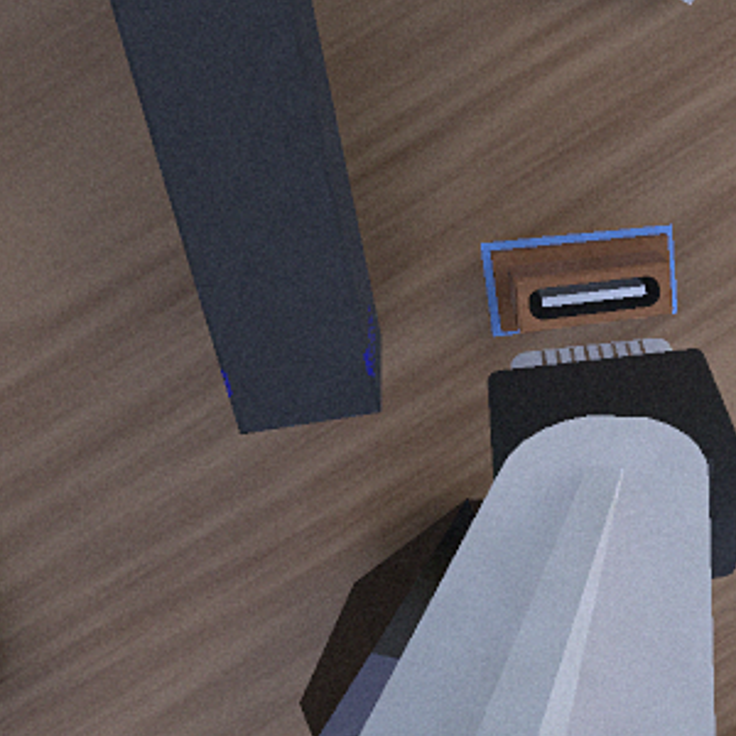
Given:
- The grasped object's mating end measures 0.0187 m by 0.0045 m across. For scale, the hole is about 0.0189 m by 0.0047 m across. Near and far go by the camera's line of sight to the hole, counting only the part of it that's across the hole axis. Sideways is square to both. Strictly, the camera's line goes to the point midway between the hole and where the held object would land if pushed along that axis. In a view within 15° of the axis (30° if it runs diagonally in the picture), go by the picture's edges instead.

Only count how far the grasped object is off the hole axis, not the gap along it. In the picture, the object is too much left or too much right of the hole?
Too much left
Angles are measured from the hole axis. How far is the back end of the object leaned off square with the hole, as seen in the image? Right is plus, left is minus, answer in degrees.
-9°
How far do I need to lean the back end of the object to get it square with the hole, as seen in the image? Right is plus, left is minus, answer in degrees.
9°
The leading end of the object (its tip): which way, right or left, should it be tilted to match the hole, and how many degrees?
Left, 9°
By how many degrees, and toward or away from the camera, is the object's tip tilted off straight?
10 degrees, toward the camera.
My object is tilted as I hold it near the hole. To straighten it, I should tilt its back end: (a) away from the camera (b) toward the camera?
b
